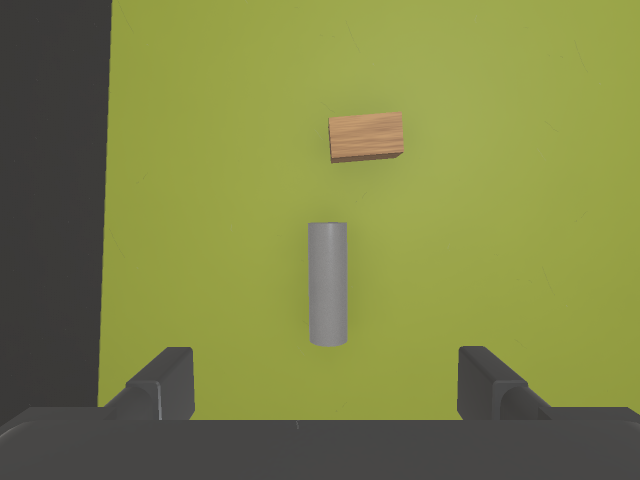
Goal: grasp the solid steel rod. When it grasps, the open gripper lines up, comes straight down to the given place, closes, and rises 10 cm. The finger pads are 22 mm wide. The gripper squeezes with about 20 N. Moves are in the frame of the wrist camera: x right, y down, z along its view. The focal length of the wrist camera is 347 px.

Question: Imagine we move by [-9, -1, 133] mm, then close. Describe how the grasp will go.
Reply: It slips out of the fingers as they lift.
